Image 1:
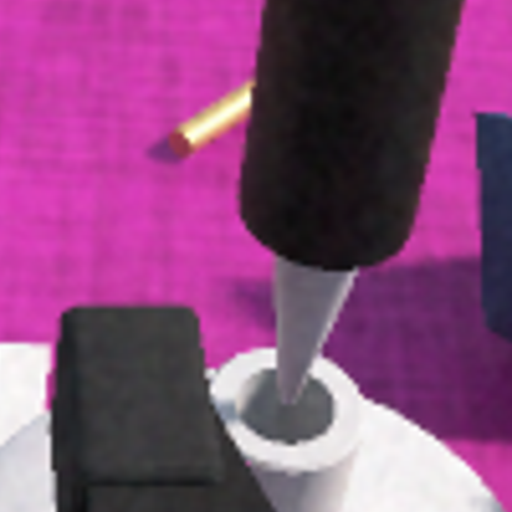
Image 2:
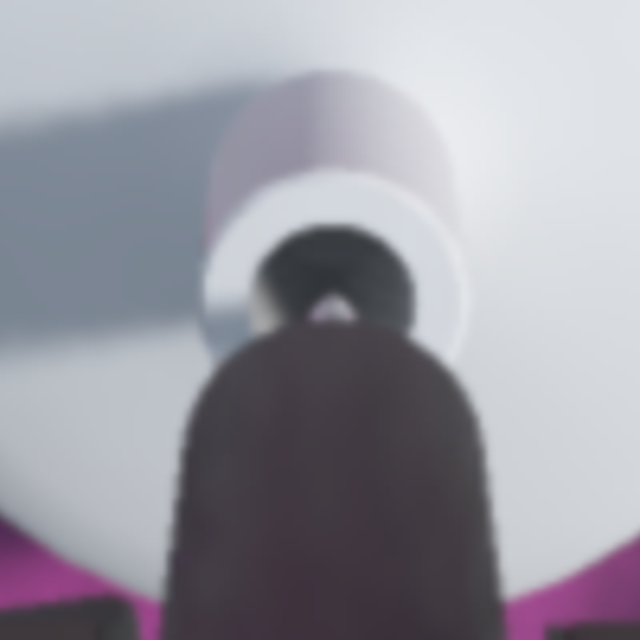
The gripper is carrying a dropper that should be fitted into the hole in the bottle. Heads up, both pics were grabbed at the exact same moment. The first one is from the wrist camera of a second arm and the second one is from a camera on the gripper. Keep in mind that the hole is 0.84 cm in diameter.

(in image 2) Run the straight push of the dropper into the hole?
Yes. It's lined up and straight, so slide it straight in.
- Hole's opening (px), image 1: [285, 405]
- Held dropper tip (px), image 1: [287, 397]
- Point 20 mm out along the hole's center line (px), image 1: [322, 224]
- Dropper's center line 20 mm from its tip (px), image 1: [324, 215]
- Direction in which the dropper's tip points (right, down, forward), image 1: [0.03, 0.74, 0.67]
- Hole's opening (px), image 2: [332, 303]
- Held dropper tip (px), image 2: [332, 312]
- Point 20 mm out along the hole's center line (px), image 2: [332, 444]
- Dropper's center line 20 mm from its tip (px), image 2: [332, 455]
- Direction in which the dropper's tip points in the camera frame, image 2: [0.00, -0.14, 0.99]
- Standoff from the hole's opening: 1.0 mm
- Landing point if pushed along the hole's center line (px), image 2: [332, 306]
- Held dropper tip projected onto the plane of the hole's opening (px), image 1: [285, 406]
